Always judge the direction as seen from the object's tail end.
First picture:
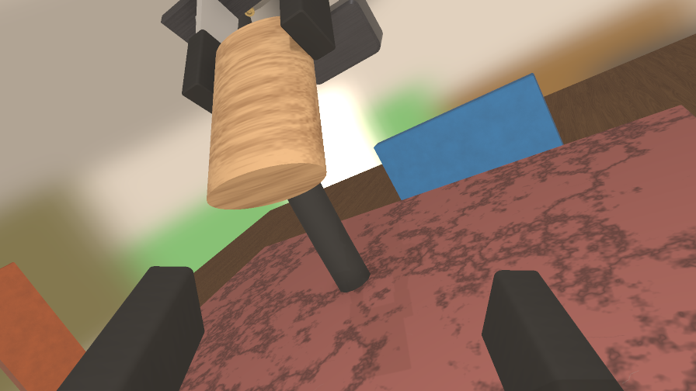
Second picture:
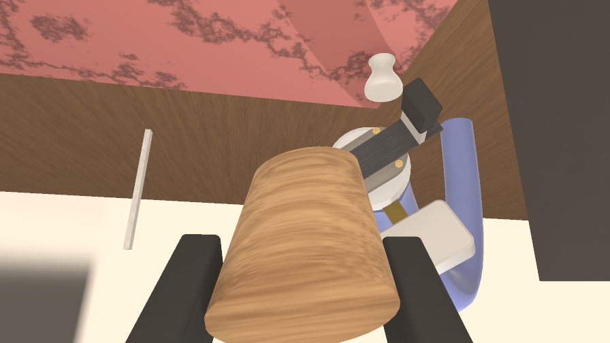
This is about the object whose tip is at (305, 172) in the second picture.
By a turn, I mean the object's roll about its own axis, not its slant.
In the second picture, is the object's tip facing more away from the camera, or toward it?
away
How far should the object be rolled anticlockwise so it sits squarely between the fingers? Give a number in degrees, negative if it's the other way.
-12.8
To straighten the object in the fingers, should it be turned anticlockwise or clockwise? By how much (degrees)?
clockwise, 12.8°
